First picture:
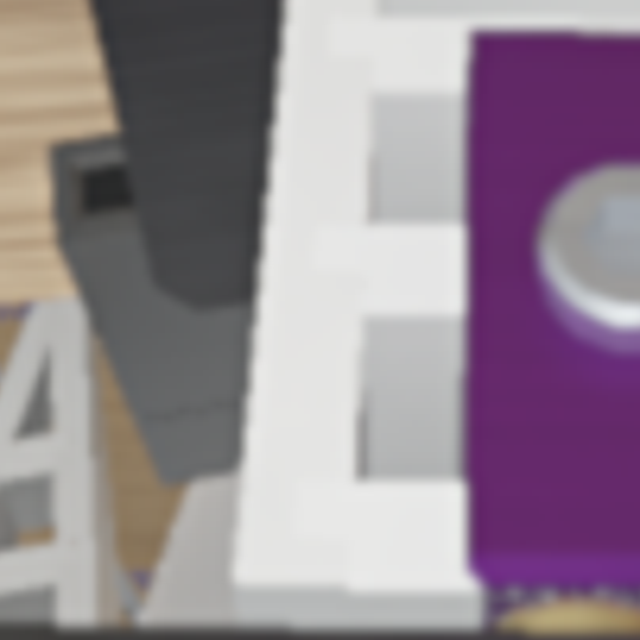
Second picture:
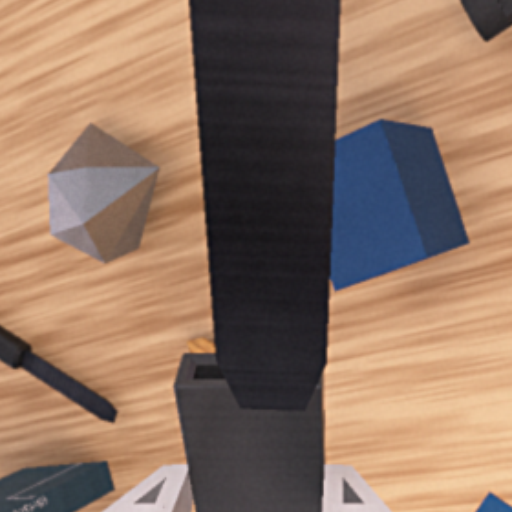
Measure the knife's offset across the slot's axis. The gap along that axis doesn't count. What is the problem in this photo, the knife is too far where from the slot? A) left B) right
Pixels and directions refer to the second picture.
B
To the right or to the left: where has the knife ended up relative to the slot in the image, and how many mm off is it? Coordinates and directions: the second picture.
To the right, 2.6 mm
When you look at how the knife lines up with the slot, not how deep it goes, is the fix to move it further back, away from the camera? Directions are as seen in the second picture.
Yes
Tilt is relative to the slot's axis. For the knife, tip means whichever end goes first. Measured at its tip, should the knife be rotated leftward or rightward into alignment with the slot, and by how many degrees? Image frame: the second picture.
Rightward, 3°
